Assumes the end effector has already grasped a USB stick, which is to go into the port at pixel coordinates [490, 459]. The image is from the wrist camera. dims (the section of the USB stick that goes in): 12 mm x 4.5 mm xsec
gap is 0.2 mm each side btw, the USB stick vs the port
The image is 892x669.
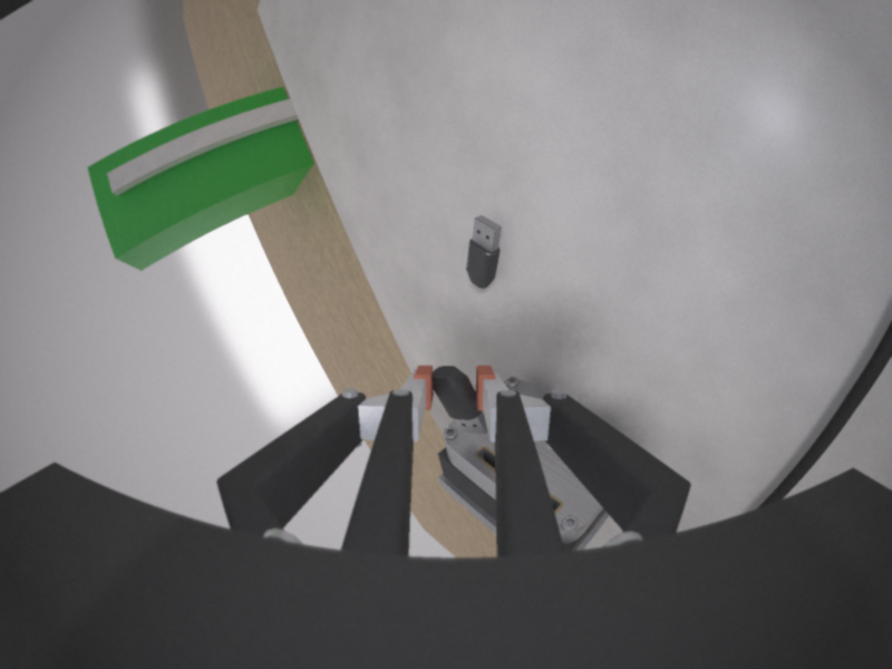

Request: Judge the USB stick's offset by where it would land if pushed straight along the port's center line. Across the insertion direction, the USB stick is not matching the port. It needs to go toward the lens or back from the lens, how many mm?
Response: Toward the lens, 9.4 mm.
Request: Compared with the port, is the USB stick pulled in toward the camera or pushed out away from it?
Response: Pushed out
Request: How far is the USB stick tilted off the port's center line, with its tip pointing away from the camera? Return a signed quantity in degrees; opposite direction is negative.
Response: -5.2
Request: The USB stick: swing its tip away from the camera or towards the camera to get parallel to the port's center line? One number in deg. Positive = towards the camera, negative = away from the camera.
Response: -5.2
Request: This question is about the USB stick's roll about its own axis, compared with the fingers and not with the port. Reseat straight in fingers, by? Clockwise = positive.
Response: -24.0°
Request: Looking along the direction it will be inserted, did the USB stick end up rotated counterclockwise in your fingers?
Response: No
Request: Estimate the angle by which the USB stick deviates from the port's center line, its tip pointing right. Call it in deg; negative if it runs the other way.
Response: 15.4
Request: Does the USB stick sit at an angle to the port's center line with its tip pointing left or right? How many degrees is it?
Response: 15.4 deg right
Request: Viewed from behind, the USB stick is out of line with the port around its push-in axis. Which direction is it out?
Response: Counterclockwise
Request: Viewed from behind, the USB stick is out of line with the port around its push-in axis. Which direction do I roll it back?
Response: Clockwise
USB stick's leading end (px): (475, 429)
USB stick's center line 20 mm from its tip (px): (458, 397)
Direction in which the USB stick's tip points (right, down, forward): [0.39, 0.78, 0.50]
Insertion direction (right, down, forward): [0.13, 0.78, 0.61]
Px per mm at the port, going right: 2.3
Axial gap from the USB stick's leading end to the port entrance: 10.0 mm
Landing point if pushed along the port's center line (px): (477, 442)
